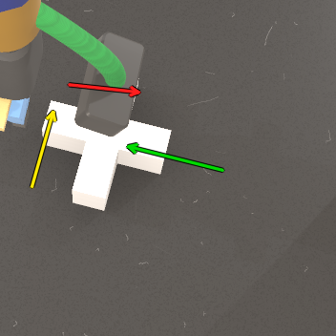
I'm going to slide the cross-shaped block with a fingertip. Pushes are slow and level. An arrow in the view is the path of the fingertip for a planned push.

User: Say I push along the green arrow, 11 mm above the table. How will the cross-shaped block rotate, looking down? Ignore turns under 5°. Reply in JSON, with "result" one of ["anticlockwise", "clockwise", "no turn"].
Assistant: {"result": "no turn"}
